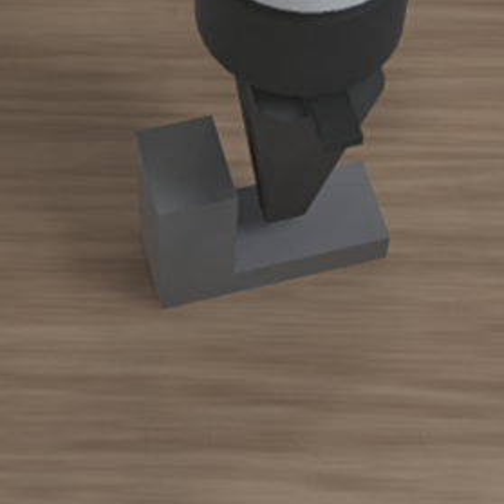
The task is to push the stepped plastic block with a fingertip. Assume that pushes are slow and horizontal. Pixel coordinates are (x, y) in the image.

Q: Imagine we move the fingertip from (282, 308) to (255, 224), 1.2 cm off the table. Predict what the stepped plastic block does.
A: It slides, and turns counterclockwise by about 25° (seen from above).
